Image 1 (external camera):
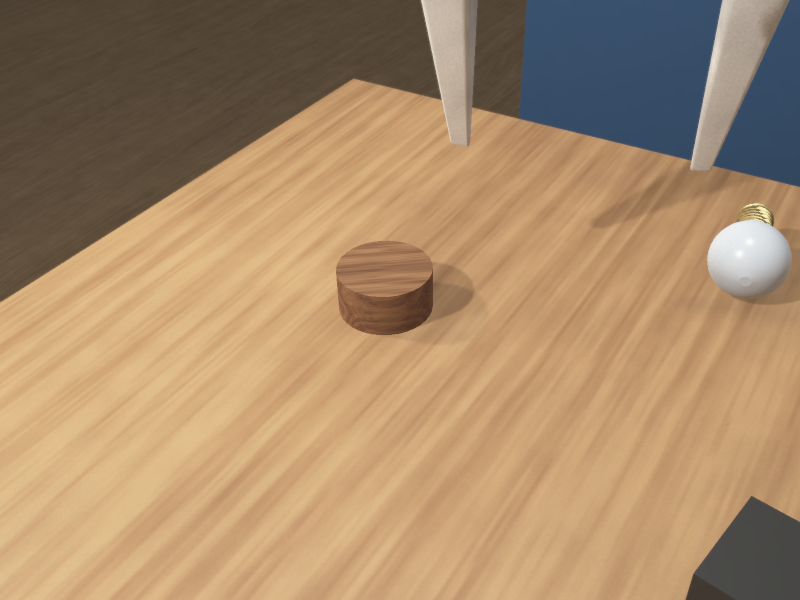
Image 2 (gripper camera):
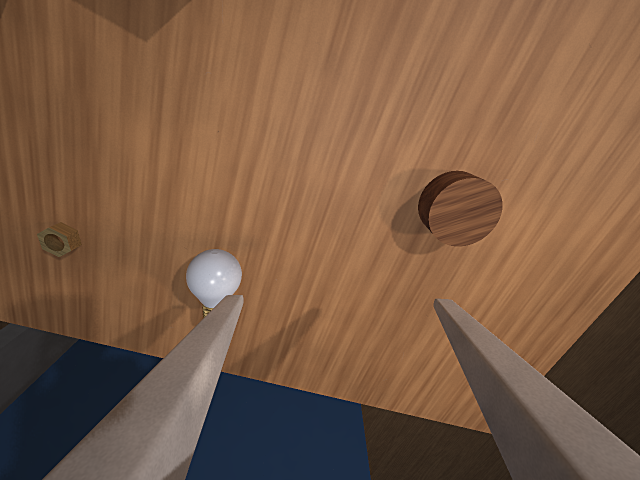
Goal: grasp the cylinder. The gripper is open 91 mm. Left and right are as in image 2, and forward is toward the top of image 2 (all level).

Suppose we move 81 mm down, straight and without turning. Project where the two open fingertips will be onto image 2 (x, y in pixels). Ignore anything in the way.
(270, 232) and (394, 234)

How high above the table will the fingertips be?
-9 mm

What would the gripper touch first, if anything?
The table
